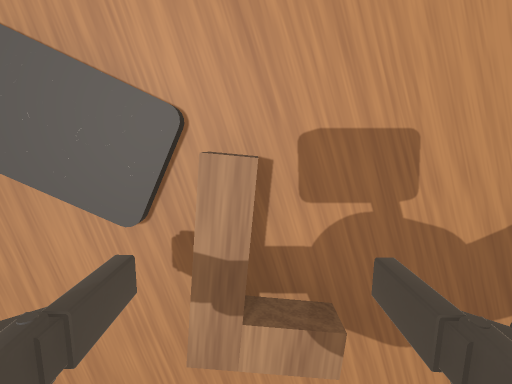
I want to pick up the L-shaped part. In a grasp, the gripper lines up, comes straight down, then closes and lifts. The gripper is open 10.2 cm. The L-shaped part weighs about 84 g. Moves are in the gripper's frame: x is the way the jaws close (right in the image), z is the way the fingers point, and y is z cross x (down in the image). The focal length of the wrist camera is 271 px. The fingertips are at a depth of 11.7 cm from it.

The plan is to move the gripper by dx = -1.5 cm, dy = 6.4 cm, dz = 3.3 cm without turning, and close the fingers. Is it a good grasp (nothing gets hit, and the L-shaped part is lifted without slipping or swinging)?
No

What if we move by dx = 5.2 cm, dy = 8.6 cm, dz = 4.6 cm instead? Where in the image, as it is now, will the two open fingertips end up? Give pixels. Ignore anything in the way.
(255, 365) and (411, 366)

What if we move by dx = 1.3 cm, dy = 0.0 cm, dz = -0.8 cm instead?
(160, 284) and (414, 286)
